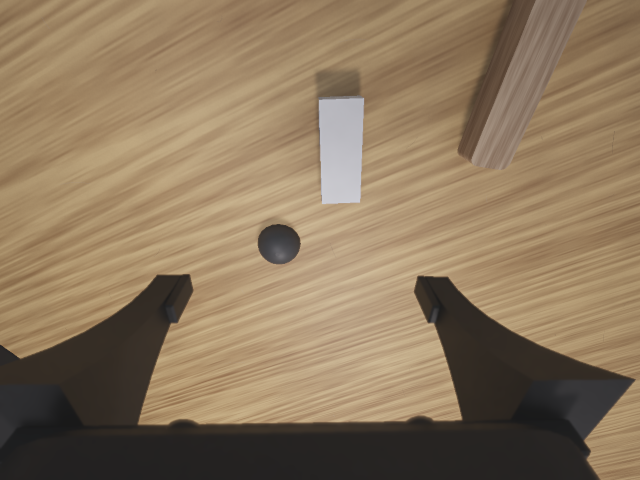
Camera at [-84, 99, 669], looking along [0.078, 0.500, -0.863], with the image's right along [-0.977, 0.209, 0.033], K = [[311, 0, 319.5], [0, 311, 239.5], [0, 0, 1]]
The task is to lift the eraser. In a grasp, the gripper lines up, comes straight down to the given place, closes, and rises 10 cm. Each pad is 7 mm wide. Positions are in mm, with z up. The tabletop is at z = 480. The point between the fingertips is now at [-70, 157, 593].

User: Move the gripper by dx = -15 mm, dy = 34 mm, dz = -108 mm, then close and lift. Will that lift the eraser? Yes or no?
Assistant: No

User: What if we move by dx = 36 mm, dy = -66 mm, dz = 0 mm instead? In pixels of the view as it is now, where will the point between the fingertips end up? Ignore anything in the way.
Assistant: [64, 72]

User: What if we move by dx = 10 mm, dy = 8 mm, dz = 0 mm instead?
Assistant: [280, 306]
